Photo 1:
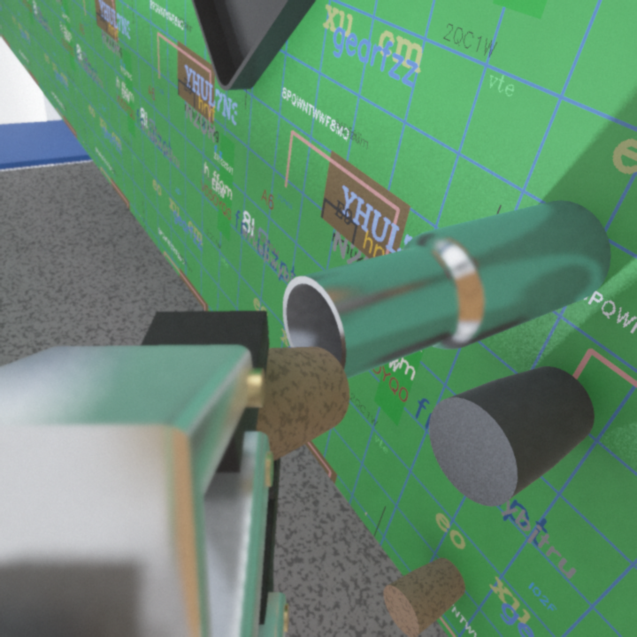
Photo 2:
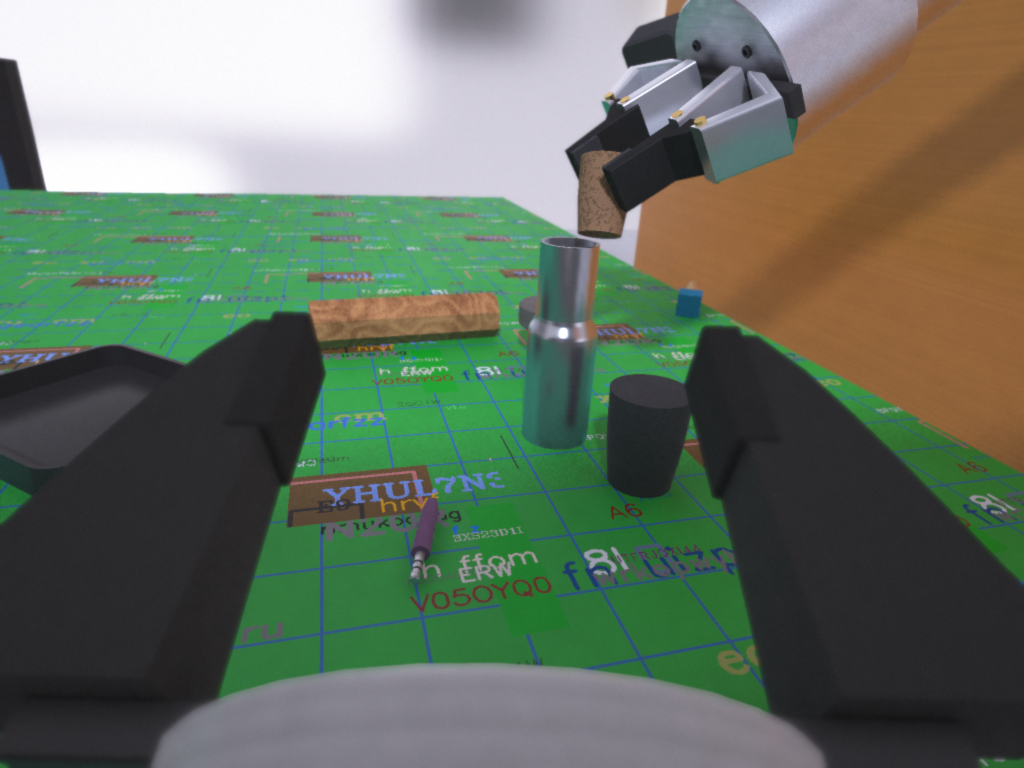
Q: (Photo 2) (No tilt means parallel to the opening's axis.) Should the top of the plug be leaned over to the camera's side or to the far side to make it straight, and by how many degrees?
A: To the camera's side, 19 degrees.
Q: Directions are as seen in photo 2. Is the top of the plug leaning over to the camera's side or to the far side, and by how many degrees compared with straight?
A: To the far side, 19 degrees.
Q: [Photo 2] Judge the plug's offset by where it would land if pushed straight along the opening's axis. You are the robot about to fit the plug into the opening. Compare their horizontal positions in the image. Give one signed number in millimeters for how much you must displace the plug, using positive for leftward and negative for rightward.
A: +12.6 mm
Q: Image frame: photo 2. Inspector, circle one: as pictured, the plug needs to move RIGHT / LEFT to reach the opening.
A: Left
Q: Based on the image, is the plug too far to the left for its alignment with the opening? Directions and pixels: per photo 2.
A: No
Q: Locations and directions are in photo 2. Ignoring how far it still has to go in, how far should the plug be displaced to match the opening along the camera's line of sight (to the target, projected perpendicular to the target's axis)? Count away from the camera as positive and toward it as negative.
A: +2.8 mm
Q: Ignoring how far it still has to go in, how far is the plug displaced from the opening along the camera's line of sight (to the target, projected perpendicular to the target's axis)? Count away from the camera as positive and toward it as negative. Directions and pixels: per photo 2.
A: -2.8 mm
